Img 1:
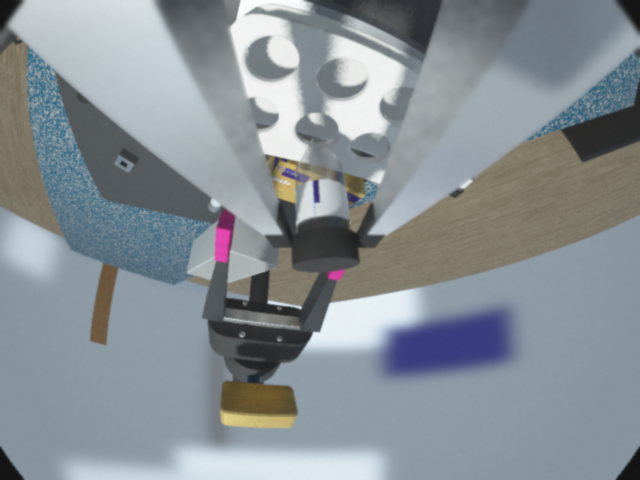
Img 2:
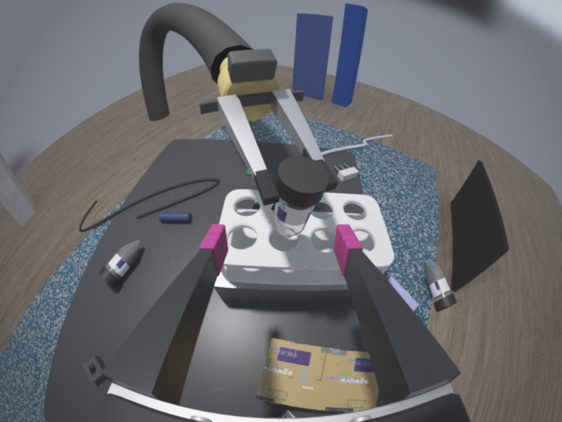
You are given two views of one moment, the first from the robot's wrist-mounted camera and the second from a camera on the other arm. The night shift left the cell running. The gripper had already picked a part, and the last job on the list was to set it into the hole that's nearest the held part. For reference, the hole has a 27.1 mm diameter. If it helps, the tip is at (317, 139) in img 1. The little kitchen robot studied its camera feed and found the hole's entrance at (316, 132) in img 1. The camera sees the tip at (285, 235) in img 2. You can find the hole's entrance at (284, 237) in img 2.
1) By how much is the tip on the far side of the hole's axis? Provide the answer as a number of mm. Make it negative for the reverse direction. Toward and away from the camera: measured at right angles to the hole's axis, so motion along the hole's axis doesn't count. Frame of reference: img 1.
1.7
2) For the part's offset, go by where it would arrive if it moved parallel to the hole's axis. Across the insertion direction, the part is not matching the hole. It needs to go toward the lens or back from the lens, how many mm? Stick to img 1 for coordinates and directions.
Toward the lens, 1.7 mm.
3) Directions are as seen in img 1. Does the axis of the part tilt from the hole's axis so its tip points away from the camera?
No
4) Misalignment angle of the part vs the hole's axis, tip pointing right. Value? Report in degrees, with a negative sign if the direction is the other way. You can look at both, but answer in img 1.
-3.7
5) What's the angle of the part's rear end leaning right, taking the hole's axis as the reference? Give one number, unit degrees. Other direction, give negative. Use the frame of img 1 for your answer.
3.7
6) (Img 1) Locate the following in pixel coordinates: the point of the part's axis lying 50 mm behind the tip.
(322, 214)
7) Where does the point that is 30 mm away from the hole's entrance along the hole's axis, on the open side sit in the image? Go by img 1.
(316, 167)
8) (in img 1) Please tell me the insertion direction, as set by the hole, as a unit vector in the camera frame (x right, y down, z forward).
[0.00, -0.91, 0.42]
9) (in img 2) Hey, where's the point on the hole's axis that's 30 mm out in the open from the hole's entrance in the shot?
(285, 216)
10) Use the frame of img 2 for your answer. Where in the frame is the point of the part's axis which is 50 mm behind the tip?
(296, 199)
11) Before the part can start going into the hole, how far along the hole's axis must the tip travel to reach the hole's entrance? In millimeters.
5.6 mm
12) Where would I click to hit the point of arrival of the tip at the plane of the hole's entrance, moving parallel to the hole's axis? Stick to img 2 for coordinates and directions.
(284, 239)
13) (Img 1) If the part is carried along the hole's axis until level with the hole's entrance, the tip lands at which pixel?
(317, 134)
